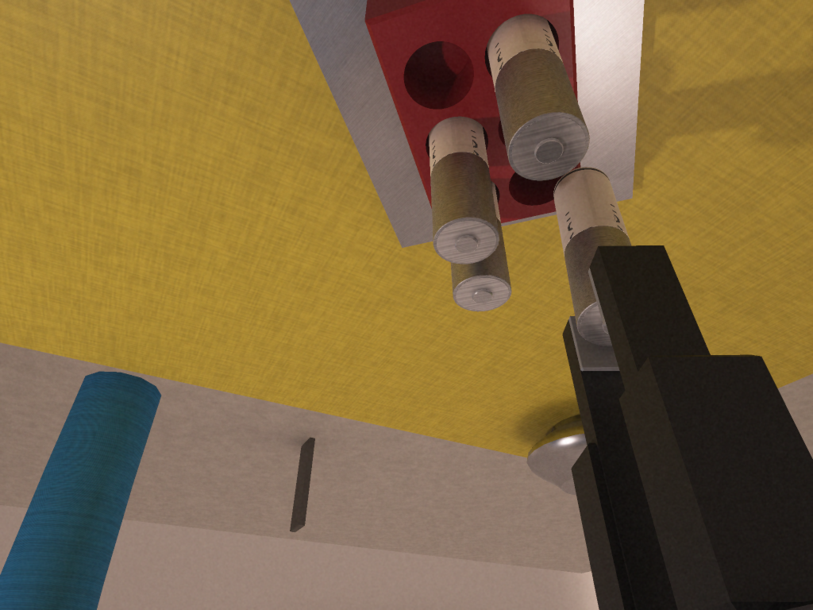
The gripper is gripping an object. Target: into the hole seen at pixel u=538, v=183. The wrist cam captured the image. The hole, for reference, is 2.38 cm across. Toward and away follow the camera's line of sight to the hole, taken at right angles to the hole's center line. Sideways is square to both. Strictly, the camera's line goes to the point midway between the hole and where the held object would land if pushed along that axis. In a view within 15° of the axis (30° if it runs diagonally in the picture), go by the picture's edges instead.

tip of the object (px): [581, 191]
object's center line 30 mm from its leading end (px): [593, 238]
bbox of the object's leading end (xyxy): [553, 166, 610, 213]
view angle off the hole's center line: 41°
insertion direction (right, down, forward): [0.00, -0.79, 0.61]
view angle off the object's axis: 34°
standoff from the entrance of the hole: 11.9 mm
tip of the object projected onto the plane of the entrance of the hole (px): [575, 171]

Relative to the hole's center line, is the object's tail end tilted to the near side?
yes

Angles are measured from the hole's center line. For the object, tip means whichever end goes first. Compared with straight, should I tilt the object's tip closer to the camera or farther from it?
Closer to the camera.

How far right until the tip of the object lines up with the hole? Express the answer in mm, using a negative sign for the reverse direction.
-14.9

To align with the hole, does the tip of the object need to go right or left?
left
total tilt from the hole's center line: 10°
